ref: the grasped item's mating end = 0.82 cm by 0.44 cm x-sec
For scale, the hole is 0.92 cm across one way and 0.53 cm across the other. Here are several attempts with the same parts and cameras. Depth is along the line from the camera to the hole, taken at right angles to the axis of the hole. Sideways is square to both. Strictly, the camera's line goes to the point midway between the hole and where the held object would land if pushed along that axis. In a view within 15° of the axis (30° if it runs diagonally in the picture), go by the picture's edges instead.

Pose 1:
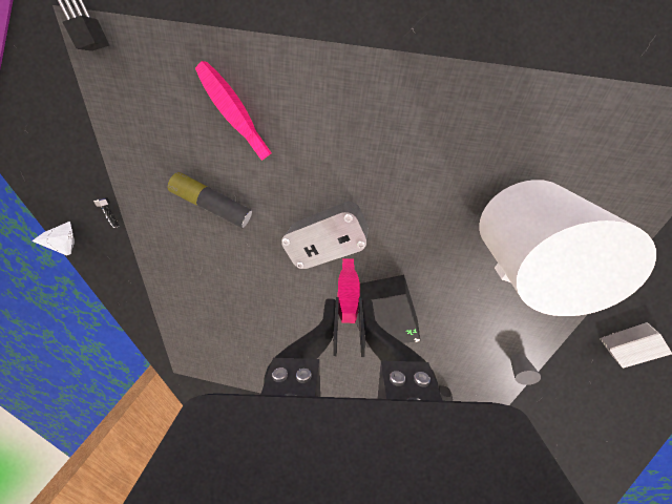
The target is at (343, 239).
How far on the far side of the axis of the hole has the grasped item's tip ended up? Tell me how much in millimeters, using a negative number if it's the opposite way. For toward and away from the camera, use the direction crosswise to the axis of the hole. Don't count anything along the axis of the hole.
9.5

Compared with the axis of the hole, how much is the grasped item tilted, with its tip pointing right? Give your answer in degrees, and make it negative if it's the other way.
-5

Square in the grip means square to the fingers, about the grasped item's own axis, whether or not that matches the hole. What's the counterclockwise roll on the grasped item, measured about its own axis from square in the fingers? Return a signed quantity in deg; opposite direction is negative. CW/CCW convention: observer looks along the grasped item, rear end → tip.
-2
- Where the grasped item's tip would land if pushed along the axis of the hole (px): (350, 252)
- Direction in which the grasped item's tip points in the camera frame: [0.04, -0.39, 0.92]
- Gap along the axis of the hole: 13.7 mm

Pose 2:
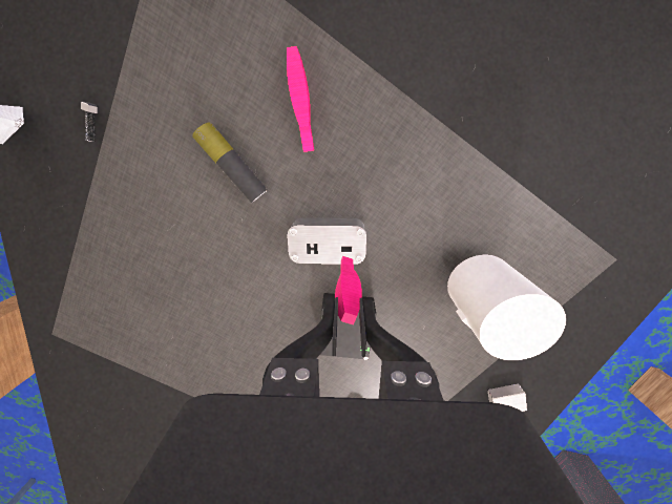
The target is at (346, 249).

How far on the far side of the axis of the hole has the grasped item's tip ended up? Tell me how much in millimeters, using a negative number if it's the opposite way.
-3.4

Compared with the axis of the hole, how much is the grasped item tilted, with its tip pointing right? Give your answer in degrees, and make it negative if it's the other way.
-1
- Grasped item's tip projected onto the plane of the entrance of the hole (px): (346, 245)
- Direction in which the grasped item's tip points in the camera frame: [0.02, -0.41, 0.91]
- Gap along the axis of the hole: 28.8 mm

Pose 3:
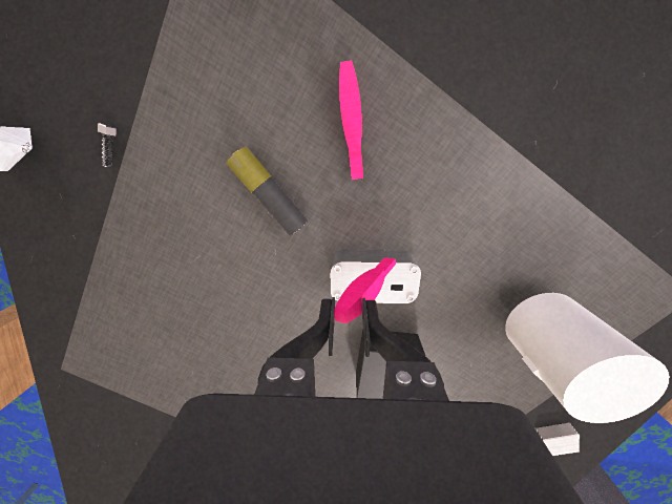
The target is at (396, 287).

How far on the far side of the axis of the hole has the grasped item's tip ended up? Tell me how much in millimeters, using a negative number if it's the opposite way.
-24.3

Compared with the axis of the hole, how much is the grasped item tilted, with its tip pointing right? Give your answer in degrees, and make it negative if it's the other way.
30

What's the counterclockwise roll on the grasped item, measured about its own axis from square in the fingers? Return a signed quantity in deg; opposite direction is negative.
11
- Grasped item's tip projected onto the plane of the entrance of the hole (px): (389, 259)
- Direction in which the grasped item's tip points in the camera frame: [0.53, -0.40, 0.74]
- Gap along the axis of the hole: 2.5 mm

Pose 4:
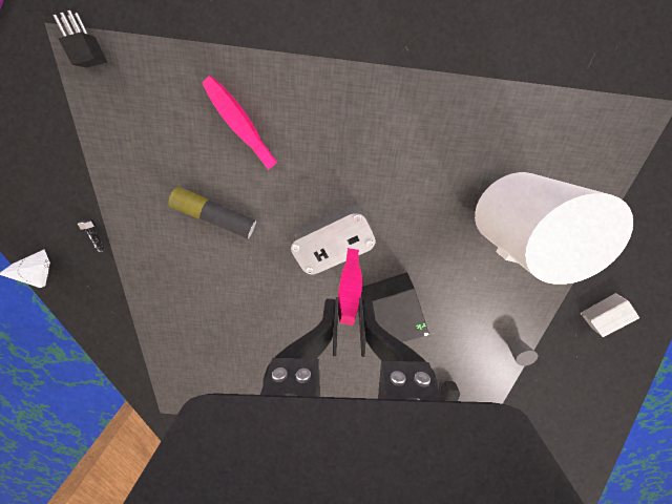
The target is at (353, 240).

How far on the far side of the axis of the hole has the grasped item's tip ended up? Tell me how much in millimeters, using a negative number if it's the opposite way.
-0.6

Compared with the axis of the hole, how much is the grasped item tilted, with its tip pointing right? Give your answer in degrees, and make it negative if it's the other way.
5

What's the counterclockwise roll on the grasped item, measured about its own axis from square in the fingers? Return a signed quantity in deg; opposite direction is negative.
-8
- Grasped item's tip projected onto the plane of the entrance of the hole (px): (351, 239)
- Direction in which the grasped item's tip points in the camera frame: [0.09, -0.52, 0.85]
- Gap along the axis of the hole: 20.5 mm

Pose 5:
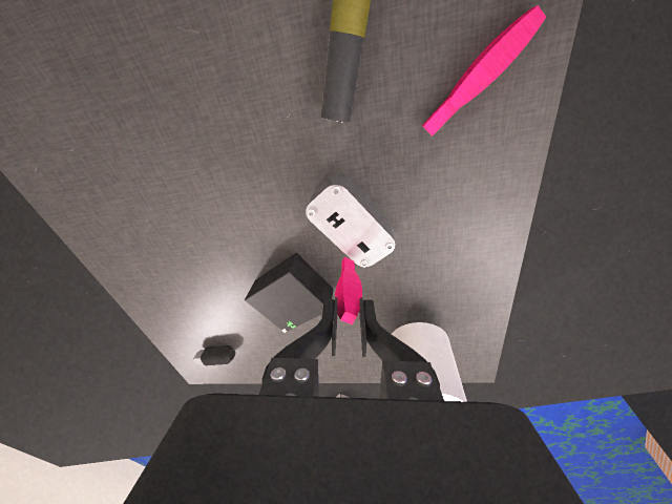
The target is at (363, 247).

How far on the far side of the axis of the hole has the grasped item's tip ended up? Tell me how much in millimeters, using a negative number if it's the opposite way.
11.4

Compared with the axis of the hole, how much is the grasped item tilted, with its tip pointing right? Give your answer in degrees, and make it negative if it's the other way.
-4

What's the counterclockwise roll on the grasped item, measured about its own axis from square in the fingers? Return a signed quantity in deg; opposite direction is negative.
-25
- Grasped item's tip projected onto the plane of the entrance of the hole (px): (348, 259)
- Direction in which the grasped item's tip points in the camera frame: [0.04, -0.39, 0.92]
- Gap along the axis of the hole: 2.9 mm

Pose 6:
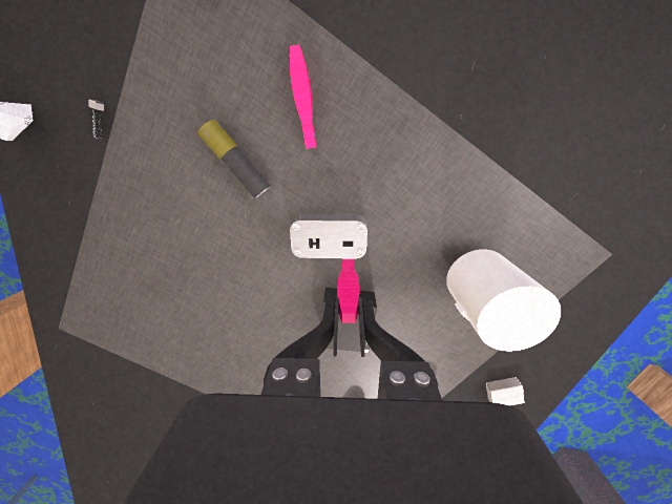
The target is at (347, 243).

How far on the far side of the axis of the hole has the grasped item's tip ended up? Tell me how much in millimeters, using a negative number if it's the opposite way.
0.0

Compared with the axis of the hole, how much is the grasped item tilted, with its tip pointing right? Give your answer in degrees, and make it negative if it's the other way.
0
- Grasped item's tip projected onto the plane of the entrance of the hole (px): (347, 243)
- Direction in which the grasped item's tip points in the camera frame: [0.04, -0.39, 0.92]

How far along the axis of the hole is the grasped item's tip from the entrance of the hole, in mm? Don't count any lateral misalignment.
Can't tell exactly at this size: about 30 to 54 mm. A closer look would help.

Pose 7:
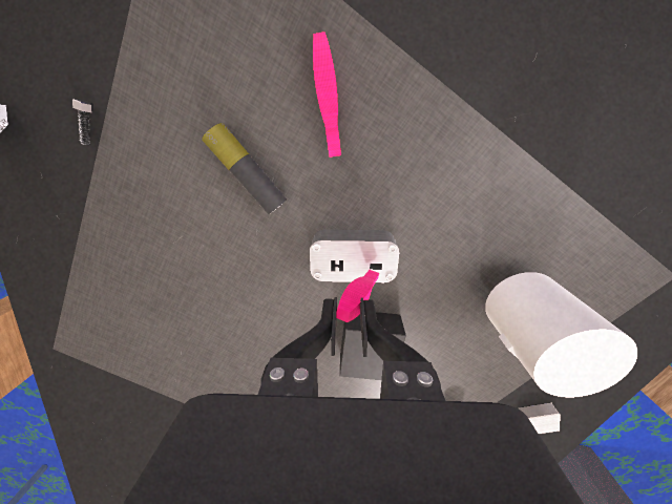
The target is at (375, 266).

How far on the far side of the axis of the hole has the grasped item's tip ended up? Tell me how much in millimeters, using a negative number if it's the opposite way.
2.7

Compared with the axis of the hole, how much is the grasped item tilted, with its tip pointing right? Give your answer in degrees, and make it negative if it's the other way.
16

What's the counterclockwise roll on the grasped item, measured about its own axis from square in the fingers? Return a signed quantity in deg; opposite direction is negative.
-13
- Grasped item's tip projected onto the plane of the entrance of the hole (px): (373, 270)
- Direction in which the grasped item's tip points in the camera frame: [0.36, -0.23, 0.90]
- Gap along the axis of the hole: 5.3 mm

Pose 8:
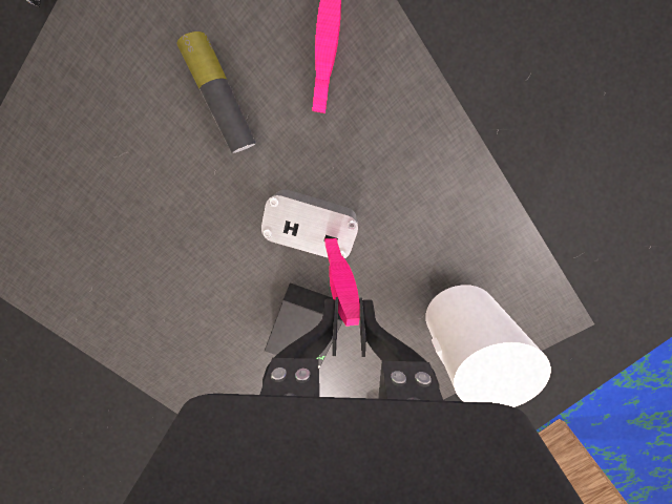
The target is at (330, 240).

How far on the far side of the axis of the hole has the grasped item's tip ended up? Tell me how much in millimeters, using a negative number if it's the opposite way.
-0.1

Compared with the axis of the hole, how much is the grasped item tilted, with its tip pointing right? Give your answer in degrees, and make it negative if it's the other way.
-15

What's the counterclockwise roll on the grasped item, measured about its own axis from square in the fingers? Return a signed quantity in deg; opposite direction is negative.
-5
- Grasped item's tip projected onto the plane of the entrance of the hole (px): (330, 239)
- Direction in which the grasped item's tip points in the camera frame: [-0.18, -0.64, 0.74]
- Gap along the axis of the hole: 2.3 mm
